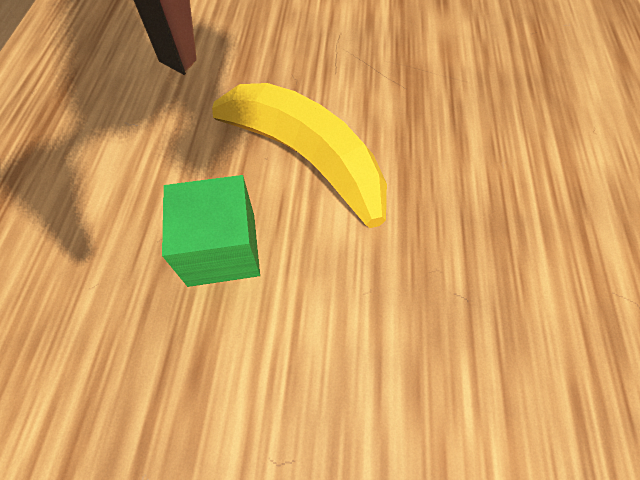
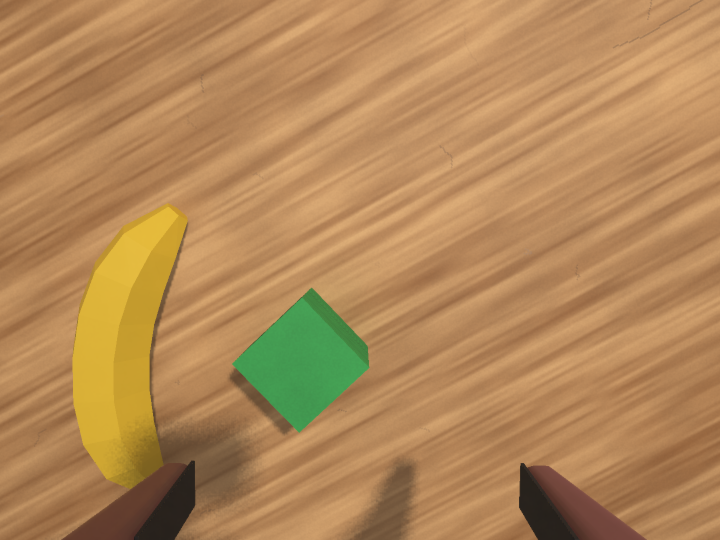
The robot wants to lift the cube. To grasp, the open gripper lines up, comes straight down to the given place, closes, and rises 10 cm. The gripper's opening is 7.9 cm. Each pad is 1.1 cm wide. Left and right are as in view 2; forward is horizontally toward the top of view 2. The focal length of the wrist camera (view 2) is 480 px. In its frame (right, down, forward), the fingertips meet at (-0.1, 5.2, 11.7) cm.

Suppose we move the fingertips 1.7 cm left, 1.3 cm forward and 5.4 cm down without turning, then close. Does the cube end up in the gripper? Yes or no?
Yes

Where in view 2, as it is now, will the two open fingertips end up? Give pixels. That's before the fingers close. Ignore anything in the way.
(199, 368) and (421, 370)
